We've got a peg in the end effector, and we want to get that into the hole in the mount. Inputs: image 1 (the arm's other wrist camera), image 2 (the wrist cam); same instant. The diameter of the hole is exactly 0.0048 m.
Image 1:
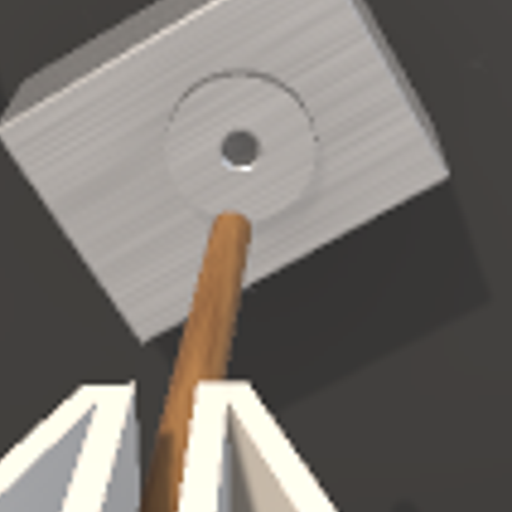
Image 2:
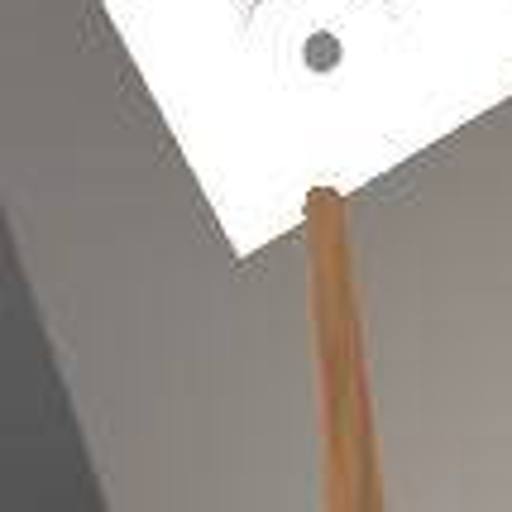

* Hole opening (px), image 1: x=240, y=150
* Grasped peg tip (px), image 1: x=231, y=230
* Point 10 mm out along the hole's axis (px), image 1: x=238, y=176
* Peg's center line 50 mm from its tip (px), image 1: x=177, y=474
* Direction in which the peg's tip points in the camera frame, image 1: [0.02, -0.41, 0.91]
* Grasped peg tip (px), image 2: x=323, y=206
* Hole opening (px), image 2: x=322, y=53
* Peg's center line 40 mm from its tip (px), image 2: x=353, y=493
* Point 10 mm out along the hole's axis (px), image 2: x=322, y=89
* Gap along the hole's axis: 33 mm
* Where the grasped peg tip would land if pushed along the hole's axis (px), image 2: x=322, y=67
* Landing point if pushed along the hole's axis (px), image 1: x=239, y=137
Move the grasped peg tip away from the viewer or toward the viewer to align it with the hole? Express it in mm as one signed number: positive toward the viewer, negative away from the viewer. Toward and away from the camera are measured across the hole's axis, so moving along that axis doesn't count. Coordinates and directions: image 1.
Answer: -2
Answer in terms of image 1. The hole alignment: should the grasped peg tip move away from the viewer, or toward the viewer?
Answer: Away
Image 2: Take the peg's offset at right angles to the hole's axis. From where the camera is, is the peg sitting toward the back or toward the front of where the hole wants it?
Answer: back
